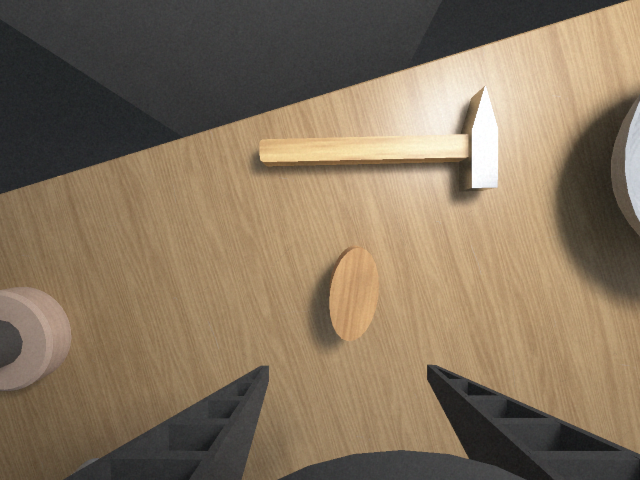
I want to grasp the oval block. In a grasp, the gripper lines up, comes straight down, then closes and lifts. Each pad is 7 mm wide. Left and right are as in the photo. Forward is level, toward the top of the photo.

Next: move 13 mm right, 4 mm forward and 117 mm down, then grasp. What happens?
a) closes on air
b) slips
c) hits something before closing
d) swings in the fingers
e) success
e

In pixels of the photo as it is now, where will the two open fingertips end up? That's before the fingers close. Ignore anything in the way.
(310, 298) and (392, 298)

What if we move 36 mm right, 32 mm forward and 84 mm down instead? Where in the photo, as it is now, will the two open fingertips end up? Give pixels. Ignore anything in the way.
(338, 273) and (433, 272)

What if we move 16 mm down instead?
(275, 356) and (415, 355)
